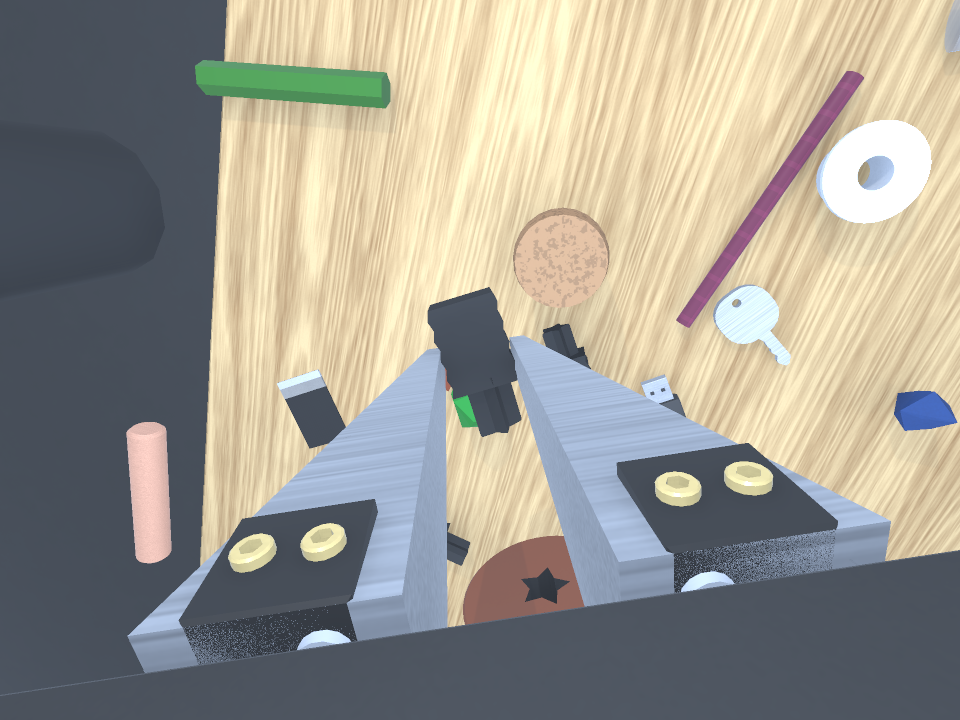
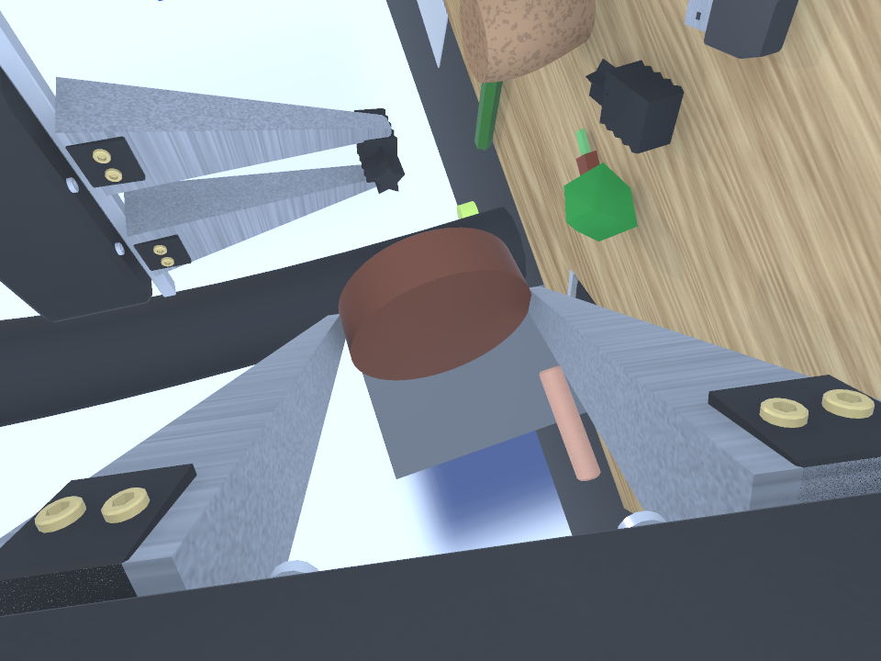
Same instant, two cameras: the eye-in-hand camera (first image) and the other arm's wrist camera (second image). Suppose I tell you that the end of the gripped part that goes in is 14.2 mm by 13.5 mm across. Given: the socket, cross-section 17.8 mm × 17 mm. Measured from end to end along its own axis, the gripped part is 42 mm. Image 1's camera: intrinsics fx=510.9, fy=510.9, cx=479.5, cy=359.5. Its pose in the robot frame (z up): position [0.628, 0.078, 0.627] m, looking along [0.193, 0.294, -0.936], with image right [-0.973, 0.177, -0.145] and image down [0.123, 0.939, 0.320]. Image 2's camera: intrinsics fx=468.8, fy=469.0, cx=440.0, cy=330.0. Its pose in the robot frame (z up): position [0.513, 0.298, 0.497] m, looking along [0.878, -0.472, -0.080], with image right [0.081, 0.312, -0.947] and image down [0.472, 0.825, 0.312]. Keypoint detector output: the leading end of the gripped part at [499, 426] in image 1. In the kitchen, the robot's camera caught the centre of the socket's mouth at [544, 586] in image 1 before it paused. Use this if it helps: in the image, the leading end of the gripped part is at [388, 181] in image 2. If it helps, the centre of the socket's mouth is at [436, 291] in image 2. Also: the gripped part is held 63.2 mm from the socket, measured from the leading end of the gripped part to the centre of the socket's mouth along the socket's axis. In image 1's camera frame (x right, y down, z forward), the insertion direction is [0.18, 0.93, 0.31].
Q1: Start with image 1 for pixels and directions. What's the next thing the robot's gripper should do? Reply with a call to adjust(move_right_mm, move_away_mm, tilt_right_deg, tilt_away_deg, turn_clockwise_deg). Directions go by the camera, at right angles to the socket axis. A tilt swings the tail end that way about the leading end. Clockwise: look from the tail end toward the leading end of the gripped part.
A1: adjust(5.1, -0.8, 6, -3, 0)
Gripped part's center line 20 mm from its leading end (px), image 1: [481, 368]
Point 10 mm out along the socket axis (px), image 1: [539, 563]
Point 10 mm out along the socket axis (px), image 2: [427, 270]
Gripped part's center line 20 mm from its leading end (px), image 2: [379, 155]
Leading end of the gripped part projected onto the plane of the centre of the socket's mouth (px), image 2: [437, 299]
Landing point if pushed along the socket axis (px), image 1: [529, 587]
